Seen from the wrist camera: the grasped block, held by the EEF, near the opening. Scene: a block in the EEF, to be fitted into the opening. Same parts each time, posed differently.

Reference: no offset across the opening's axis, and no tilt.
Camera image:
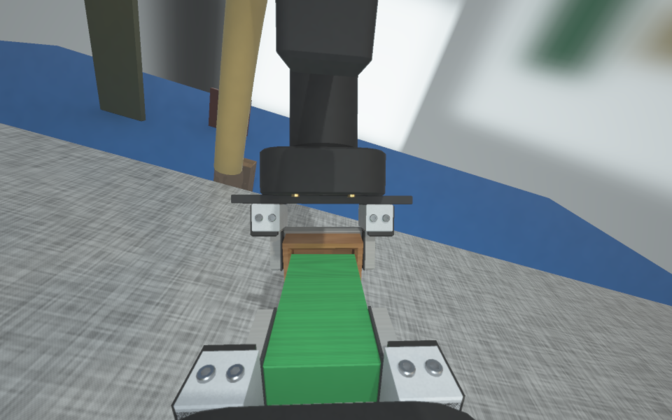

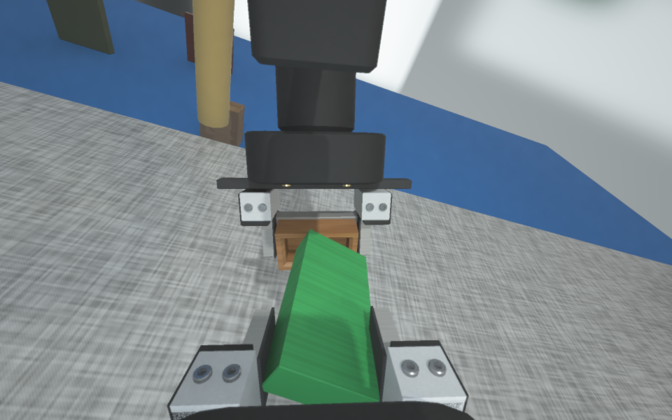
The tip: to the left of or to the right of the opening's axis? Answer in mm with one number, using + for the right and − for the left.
8.7
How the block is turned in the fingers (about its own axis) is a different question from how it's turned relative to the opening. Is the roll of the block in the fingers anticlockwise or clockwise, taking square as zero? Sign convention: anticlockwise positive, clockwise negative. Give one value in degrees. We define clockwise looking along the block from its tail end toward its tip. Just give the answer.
-29.2
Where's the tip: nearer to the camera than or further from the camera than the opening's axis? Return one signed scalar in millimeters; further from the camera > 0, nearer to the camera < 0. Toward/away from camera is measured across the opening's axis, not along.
-2.7
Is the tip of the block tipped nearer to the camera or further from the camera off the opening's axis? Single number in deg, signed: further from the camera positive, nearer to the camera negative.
0.5
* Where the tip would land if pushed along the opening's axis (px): [330, 248]
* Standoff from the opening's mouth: 4.2 mm

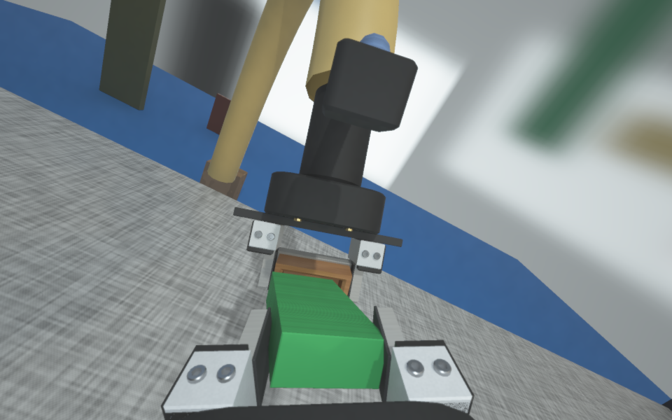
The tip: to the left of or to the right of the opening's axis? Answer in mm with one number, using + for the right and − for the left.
-6.4
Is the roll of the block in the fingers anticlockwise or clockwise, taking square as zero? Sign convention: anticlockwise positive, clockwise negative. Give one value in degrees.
-12.1
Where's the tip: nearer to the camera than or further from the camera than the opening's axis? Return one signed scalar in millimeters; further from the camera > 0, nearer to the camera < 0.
-3.3
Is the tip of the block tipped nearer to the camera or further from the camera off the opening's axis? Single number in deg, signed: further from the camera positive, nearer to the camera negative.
13.0
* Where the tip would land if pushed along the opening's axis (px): [300, 284]
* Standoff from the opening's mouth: 5.9 mm

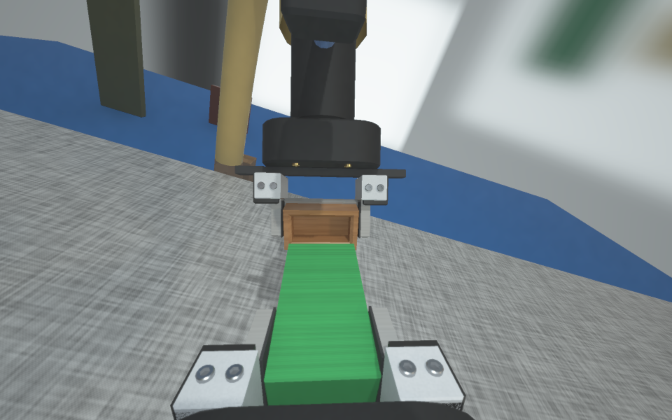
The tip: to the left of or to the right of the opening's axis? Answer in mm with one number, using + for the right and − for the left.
0.6
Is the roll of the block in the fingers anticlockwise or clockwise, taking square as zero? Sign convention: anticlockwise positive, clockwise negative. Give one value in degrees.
-0.9
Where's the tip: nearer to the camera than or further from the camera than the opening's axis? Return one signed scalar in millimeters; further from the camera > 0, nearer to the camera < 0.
7.6
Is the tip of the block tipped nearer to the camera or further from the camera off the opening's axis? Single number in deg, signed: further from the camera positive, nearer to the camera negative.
-9.7
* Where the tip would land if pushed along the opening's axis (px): [321, 241]
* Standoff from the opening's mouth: 19.8 mm

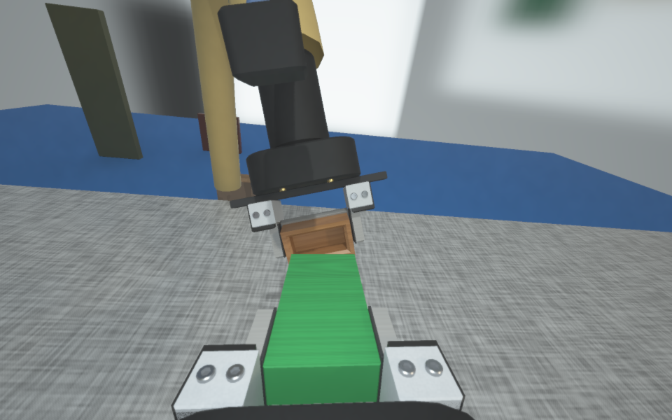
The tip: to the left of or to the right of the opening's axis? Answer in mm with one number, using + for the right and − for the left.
2.2
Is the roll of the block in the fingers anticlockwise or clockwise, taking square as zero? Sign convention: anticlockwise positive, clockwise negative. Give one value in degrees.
0.0
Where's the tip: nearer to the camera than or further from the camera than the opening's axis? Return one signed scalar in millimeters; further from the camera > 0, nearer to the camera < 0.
1.8
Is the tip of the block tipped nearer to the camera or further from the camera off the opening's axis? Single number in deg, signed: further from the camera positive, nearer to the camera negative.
-0.3
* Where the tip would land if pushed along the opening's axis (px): [321, 246]
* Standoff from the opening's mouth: 28.0 mm

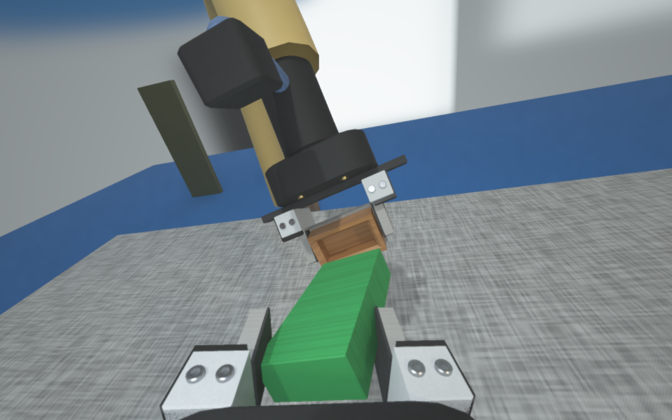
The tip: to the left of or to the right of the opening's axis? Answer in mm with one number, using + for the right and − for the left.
8.0
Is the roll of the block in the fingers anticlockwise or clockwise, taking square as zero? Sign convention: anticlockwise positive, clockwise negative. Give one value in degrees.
26.4
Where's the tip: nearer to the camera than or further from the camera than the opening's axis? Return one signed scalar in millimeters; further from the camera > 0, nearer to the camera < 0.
2.7
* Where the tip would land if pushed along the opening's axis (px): [357, 249]
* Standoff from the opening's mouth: 26.1 mm

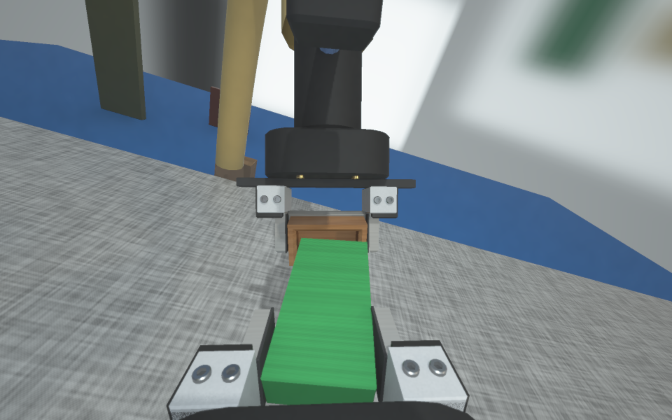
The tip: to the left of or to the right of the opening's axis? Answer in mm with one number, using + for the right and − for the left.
3.7
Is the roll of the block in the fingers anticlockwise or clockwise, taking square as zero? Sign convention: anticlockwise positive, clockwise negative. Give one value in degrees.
0.0
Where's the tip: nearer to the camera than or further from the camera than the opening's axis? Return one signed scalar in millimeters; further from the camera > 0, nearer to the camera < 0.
-1.1
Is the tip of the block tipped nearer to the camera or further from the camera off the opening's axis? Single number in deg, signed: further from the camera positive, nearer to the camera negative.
-13.2
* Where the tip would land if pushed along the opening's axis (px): [333, 244]
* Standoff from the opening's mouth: 9.6 mm
